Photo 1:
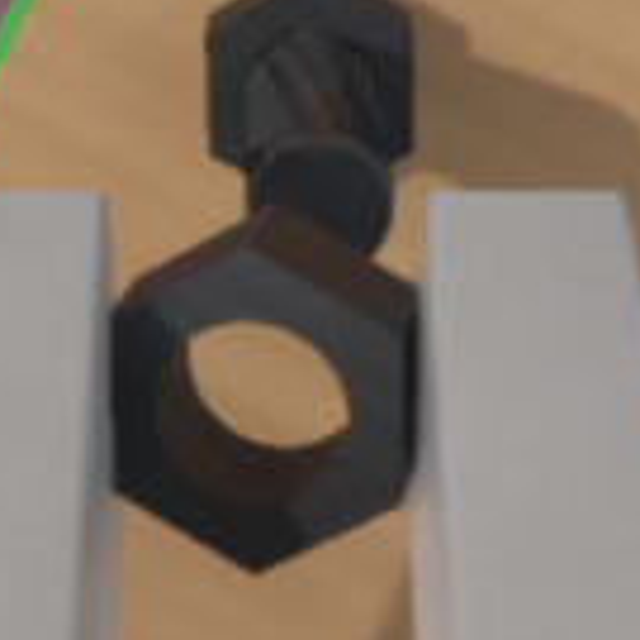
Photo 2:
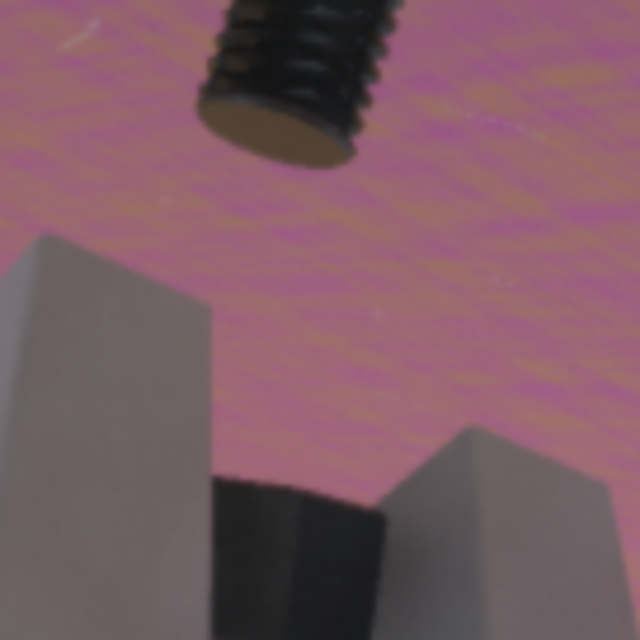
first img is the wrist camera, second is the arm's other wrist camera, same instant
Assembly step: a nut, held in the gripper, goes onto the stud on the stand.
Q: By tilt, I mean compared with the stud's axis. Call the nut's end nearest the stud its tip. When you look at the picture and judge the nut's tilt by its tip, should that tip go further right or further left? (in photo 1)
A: The tip should go further left.
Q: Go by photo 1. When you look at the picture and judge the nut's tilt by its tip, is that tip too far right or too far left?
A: The tip is too far right.
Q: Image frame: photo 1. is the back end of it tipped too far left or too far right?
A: left
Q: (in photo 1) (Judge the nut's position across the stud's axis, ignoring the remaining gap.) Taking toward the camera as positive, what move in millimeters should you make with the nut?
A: 2.0 mm
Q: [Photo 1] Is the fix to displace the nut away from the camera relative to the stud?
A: No
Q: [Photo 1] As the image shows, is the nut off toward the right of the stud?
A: No
